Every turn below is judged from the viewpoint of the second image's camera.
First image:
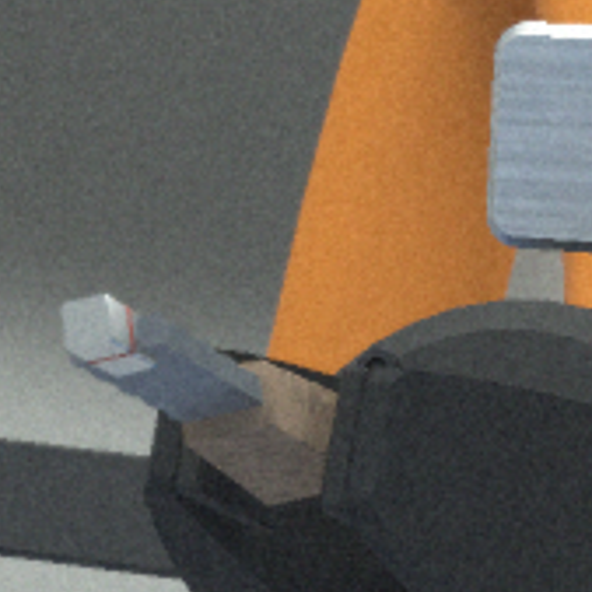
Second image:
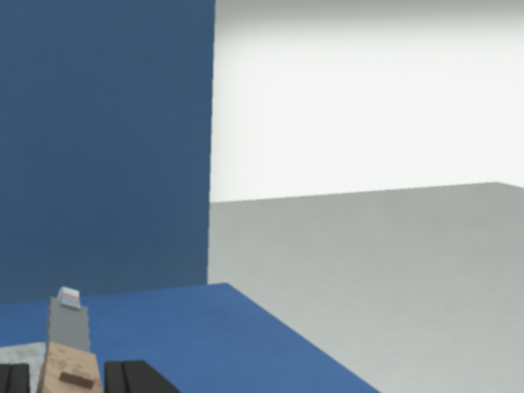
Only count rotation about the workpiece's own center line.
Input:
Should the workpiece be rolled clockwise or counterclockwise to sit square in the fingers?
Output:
Counterclockwise
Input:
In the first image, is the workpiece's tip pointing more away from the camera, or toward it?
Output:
Toward
